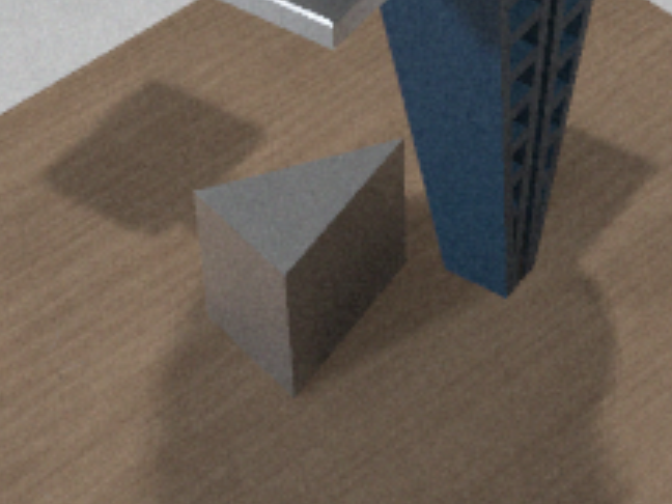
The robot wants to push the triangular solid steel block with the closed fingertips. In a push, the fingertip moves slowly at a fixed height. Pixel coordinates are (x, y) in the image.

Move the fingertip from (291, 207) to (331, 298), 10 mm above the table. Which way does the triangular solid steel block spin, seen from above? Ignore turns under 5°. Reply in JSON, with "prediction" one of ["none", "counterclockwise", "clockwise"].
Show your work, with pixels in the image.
In the image, it goes mostly down.
The center of mass is at (299, 264). Projected to the push's height, it's at (301, 295).
The push's line passes right of the center of mass.
Pushing down, right of the center of mass, turns it clockwise.
Answer: {"prediction": "clockwise"}
